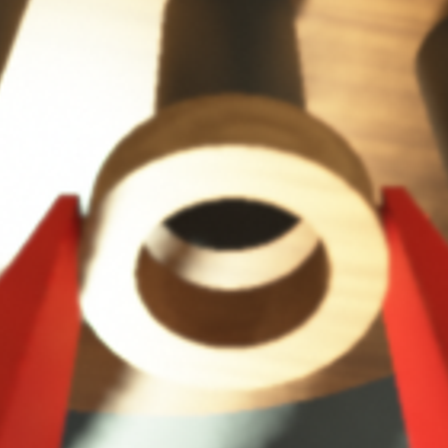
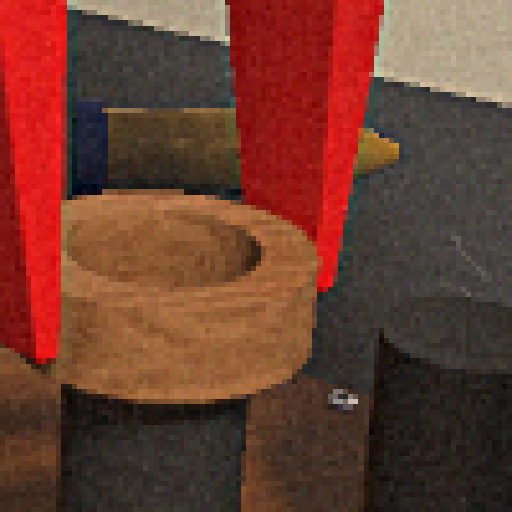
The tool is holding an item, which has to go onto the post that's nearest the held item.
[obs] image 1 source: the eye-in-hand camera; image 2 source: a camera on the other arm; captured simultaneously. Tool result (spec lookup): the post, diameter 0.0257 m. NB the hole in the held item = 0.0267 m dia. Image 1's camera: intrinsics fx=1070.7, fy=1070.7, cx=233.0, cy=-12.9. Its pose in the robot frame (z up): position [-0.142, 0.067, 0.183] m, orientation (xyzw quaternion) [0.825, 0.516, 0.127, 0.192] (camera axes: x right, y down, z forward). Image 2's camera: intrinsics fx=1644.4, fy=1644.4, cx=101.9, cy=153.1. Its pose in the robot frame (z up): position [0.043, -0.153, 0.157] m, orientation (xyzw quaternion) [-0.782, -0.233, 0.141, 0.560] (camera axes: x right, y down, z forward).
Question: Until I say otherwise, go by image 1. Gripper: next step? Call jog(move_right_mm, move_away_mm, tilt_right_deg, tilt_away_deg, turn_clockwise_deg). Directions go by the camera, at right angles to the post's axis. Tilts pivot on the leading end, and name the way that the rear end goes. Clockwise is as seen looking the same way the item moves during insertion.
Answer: jog(0.0, 0.0, 0, 0, 0)
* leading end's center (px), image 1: (231, 216)
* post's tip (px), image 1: (230, 185)
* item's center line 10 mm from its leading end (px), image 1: (232, 263)
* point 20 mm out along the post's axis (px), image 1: (232, 278)
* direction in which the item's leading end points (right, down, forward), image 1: [-0.01, -0.45, 0.89]
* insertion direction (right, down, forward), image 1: [-0.01, -0.45, 0.89]
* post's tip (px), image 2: (155, 378)
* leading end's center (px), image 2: (158, 331)
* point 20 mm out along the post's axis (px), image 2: (163, 243)
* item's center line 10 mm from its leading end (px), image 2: (162, 263)
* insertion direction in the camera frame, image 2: [-0.04, 0.94, 0.33]
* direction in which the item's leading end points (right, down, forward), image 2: [-0.04, 0.94, 0.33]
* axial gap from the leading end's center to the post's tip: 7.1 mm
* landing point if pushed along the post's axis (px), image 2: (155, 378)
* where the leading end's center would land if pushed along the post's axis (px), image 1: (230, 185)
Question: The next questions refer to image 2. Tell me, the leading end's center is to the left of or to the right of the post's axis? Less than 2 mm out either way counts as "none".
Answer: none
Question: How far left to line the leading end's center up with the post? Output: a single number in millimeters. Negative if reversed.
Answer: 0.0
